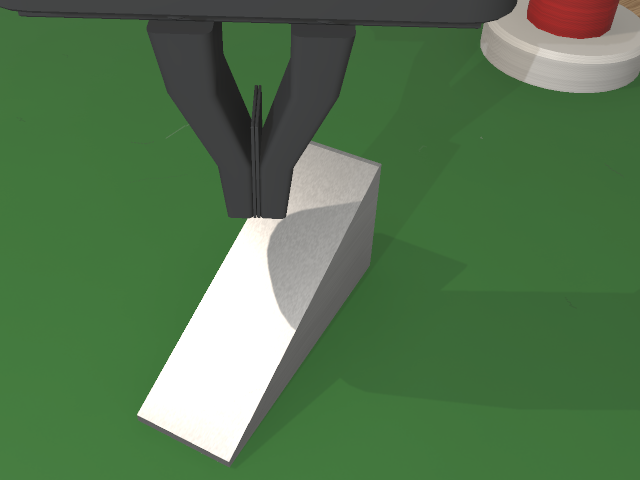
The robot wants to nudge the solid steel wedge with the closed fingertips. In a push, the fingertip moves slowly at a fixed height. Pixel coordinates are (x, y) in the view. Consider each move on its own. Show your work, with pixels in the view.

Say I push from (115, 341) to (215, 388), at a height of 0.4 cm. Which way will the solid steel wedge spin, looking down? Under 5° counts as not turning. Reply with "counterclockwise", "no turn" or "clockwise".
Center of mass: (287, 275)
Looking along the push, its line passes 4.5 cm right of the center of mass.
Pushing on the right turns it counterclockwise.
Answer: counterclockwise

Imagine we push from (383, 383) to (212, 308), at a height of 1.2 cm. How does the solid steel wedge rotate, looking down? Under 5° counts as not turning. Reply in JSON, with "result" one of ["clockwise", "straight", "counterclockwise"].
Center of mass: (287, 275)
Looking along the push, its line passes 2.3 cm left of the center of mass.
Pushing on the left turns it clockwise.
Answer: {"result": "clockwise"}
